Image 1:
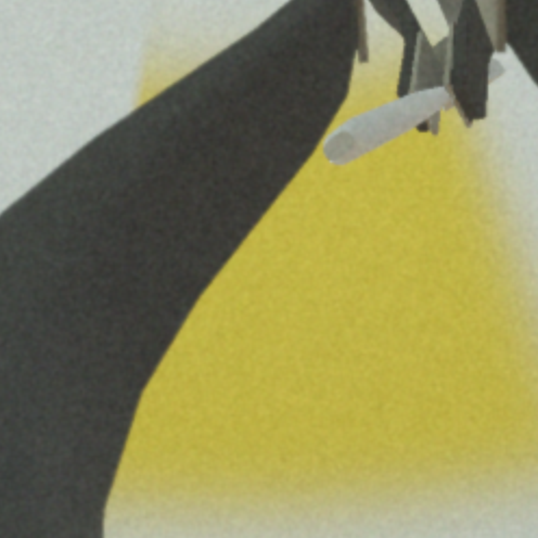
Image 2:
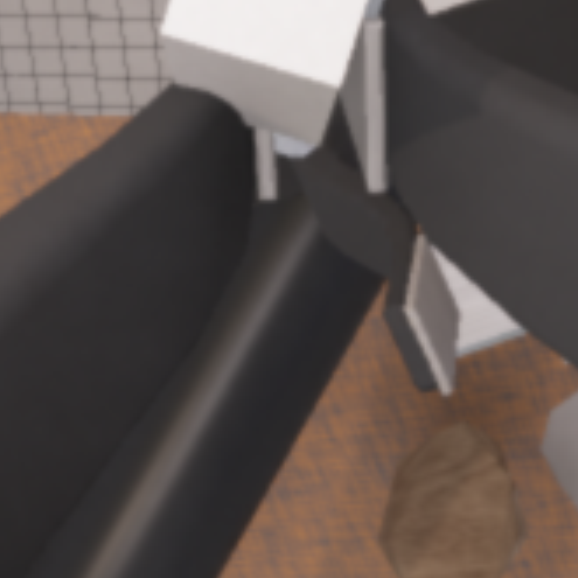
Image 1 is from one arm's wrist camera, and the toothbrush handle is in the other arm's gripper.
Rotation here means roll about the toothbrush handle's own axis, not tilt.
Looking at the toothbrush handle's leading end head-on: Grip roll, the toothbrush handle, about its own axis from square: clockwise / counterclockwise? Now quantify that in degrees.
22° counterclockwise
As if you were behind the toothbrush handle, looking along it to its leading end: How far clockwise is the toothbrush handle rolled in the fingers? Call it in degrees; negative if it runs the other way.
22
